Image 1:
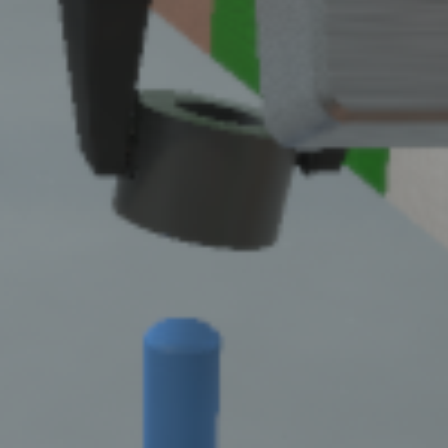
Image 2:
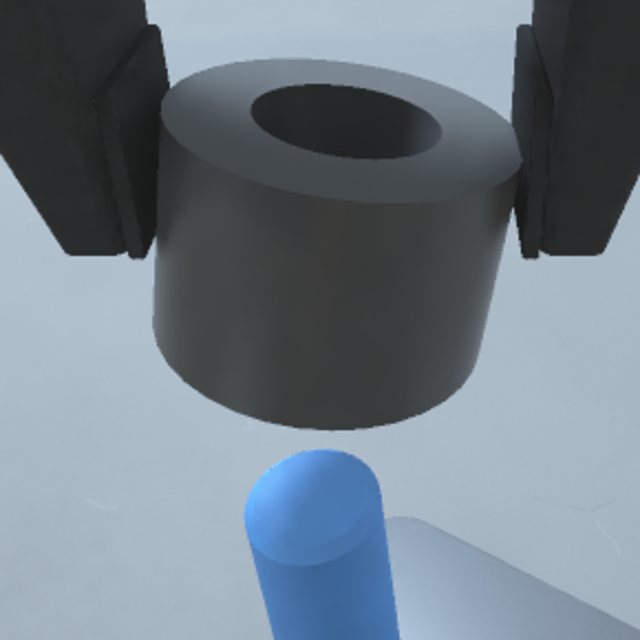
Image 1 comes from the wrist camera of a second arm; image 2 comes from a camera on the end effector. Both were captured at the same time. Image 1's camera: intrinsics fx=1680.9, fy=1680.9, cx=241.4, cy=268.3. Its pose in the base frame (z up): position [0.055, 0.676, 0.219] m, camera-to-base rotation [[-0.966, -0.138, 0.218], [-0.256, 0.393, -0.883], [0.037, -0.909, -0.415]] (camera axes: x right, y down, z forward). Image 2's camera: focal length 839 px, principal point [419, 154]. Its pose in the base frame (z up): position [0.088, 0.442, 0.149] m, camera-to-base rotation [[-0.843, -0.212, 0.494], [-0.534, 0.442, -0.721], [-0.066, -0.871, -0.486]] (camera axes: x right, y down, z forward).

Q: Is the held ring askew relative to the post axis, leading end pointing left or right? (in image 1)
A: Left
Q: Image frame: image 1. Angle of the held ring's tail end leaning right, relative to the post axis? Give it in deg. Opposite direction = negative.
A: 11
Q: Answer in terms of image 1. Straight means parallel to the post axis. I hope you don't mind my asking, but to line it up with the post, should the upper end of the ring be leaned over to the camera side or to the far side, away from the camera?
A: Camera side
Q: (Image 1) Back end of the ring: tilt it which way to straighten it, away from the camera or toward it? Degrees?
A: Toward the camera, 9°
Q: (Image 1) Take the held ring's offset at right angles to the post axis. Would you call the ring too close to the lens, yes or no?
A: No
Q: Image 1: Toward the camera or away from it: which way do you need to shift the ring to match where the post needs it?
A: Toward
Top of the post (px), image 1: [182, 331]
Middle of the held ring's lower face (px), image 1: [194, 223]
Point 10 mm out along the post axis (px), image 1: [184, 284]
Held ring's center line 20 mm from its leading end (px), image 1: [217, 121]
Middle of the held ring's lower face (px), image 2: [320, 318]
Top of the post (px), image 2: [311, 495]
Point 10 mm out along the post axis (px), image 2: [298, 429]
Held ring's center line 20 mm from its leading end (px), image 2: [345, 134]
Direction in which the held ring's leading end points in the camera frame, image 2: [-0.16, 0.90, 0.40]
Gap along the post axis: 20.3 mm
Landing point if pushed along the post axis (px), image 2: [343, 460]
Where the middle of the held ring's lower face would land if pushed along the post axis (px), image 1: [191, 319]
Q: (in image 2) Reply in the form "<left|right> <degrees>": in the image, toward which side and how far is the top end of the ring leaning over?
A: right 14
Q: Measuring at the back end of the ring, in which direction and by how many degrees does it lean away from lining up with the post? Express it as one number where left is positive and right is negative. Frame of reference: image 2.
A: -14°
